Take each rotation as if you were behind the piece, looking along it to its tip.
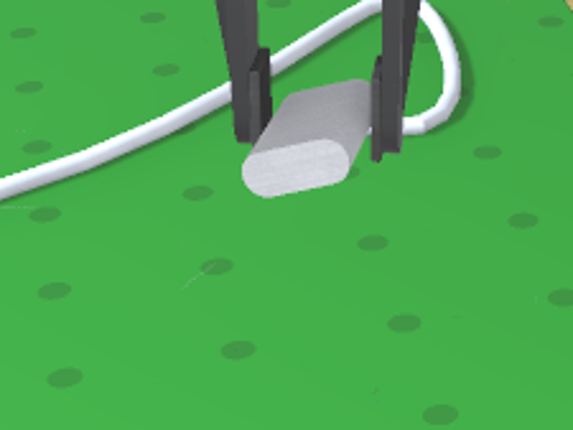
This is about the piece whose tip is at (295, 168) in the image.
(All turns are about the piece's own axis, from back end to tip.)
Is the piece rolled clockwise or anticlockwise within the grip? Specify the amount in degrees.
clockwise, 17 degrees

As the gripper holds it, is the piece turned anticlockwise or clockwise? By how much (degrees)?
clockwise, 17 degrees
